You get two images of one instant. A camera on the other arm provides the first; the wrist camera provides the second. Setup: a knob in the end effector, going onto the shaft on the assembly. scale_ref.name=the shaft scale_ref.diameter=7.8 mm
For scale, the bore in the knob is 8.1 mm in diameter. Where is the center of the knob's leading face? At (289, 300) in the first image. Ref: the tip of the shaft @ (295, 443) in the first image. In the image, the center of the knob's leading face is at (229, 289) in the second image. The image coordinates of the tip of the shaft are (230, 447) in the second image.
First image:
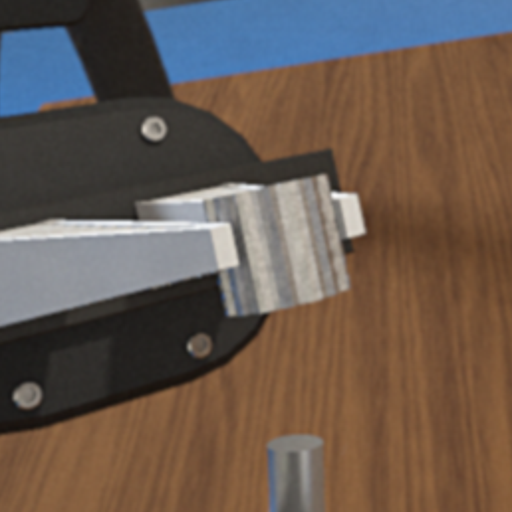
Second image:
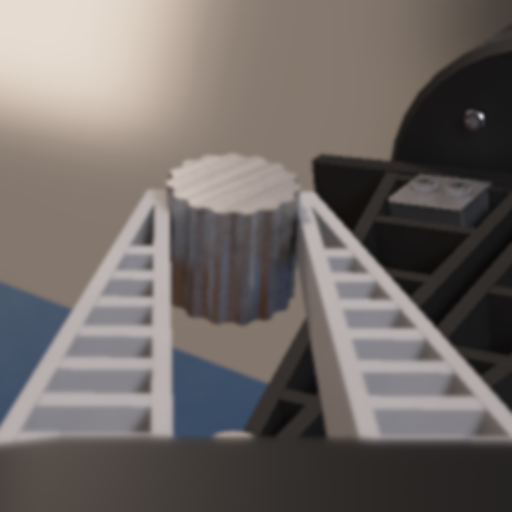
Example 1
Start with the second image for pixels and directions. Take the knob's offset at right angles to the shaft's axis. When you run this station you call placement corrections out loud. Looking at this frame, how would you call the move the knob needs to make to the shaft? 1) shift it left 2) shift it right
1
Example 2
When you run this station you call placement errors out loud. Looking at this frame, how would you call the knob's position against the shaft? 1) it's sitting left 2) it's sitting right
2
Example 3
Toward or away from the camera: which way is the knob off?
Away from the camera
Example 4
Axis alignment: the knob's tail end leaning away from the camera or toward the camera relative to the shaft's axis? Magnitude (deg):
8 degrees toward
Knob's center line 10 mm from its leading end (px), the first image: (273, 228)
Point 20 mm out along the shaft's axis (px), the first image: (290, 301)
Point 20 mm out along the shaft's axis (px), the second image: (215, 307)
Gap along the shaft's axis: 20.9 mm
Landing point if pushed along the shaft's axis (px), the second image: (243, 433)
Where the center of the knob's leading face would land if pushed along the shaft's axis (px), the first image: (293, 451)
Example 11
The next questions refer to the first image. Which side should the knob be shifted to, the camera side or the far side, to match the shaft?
The far side, 3.8 mm.
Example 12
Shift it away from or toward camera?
Away
